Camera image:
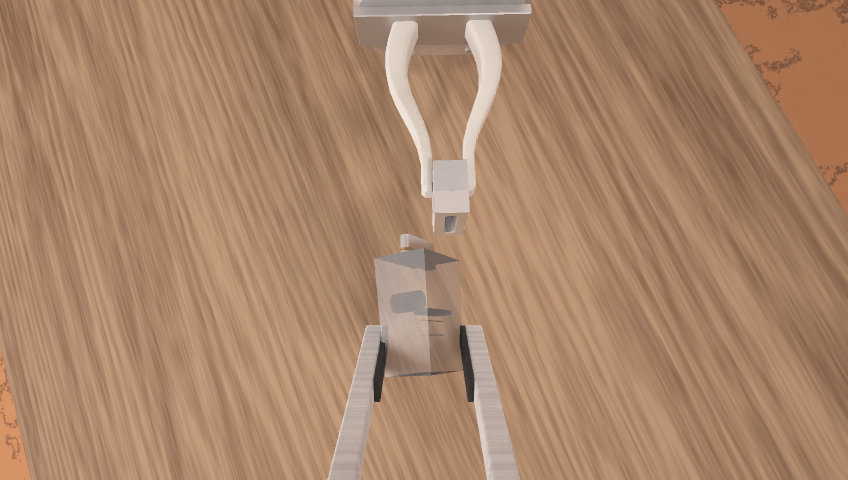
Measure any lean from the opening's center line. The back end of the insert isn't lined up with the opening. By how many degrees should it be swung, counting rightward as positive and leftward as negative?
-2°
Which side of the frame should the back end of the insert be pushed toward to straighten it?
Left
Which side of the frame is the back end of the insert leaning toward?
Right
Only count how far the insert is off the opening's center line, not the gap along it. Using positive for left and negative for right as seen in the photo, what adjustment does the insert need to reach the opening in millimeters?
-14.7 mm
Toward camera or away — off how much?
4.0 mm toward the camera.
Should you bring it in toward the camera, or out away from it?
Out away from it
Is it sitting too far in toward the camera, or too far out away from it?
Too far in toward the camera
